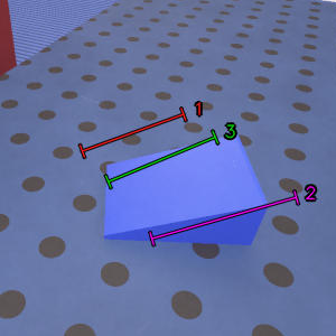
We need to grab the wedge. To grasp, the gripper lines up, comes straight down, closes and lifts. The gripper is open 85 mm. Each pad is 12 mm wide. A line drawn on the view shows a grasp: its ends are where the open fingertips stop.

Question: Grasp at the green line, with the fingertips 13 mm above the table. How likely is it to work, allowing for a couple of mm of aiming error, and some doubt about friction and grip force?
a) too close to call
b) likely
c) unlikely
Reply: c
